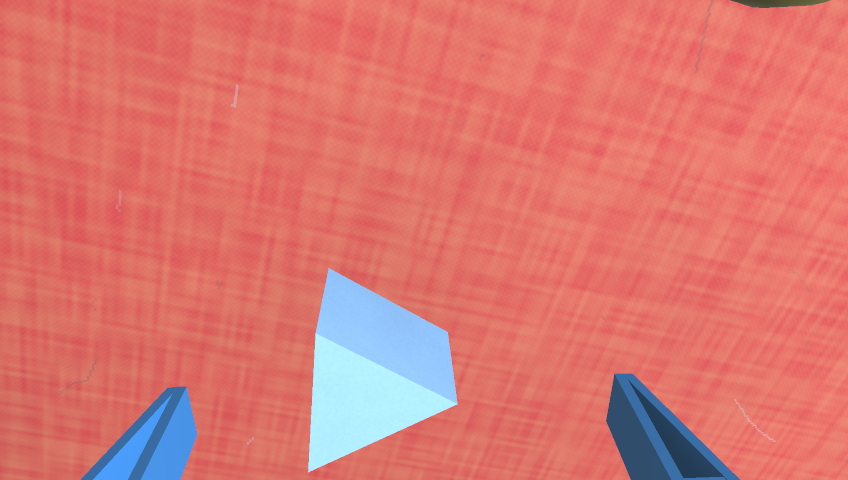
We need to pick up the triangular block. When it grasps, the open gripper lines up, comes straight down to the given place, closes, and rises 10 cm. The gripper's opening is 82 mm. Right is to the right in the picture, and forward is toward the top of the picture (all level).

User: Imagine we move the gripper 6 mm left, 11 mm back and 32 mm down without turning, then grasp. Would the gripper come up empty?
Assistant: No

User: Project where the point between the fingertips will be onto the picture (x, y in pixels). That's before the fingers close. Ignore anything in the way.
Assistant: [379, 351]
